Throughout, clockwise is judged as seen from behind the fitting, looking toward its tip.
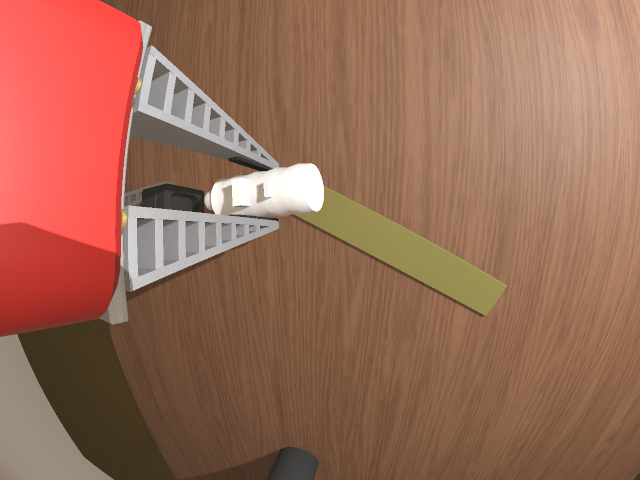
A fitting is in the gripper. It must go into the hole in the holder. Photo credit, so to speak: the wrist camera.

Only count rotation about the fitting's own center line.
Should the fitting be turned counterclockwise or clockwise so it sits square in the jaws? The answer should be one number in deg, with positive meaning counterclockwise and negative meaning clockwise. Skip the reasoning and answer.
-2.2
